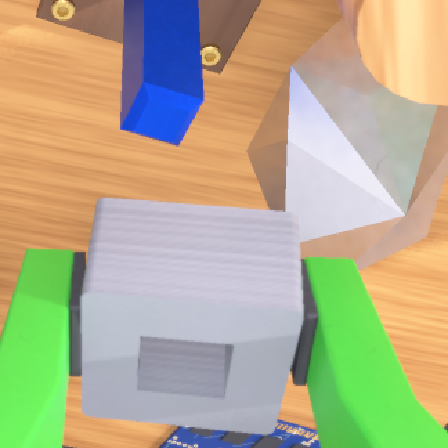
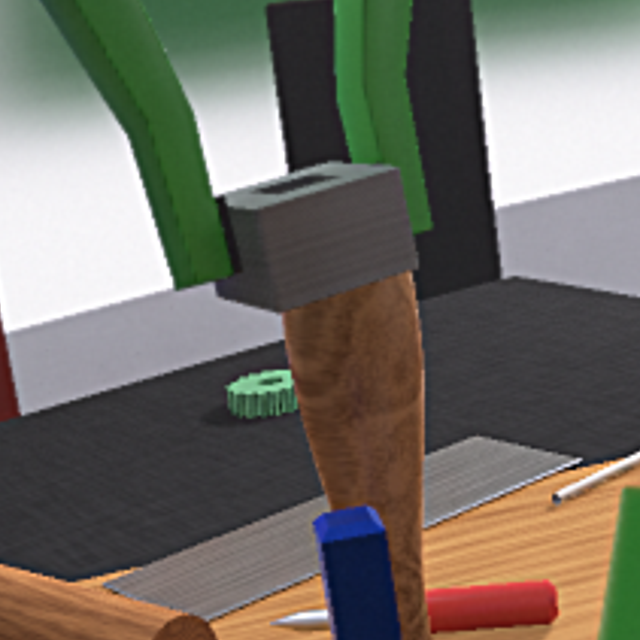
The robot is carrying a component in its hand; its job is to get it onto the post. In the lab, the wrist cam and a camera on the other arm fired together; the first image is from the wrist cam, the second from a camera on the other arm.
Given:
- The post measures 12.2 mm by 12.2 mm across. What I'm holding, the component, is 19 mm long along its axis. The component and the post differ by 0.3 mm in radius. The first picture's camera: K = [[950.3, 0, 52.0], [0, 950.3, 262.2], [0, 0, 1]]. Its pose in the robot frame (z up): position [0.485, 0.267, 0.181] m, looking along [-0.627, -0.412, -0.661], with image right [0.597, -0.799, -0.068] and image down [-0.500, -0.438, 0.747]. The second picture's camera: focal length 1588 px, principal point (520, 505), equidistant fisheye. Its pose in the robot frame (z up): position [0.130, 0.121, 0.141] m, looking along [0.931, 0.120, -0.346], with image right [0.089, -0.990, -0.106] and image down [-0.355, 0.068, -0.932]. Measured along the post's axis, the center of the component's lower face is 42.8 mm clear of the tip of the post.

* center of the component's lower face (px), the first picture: (189, 271)
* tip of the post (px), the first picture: (161, 121)
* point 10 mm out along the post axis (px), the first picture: (161, 157)
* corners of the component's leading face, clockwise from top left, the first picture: (96, 195), (300, 211), (271, 338), (94, 322)
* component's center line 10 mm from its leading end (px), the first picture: (186, 321)
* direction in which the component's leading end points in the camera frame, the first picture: [0.14, -0.73, 0.67]
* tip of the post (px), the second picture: (347, 516)
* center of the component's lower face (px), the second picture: (316, 282)
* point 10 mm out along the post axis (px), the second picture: (339, 465)
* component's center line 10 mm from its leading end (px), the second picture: (304, 229)
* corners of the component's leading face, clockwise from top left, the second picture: (214, 297), (349, 254), (422, 267), (278, 314)
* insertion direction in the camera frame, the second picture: [0.11, 0.93, 0.35]
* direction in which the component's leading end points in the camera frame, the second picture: [0.18, 0.92, 0.36]
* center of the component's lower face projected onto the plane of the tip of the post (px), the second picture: (348, 502)
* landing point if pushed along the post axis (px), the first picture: (182, 95)
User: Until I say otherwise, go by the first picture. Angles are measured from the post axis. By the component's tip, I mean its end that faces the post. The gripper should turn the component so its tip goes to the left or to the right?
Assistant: So the tip goes to the left.
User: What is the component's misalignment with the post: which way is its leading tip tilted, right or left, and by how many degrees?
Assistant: Right, 4.0 degrees
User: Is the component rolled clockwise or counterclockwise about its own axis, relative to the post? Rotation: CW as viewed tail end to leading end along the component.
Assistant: counterclockwise
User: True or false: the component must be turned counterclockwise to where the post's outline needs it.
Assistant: False
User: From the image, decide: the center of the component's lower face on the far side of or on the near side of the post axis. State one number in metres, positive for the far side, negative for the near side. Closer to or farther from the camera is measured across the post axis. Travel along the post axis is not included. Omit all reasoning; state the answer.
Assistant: -0.0060
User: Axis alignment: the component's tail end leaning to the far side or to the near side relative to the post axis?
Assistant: near side
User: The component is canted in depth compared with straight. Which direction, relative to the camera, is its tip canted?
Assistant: Away from the camera
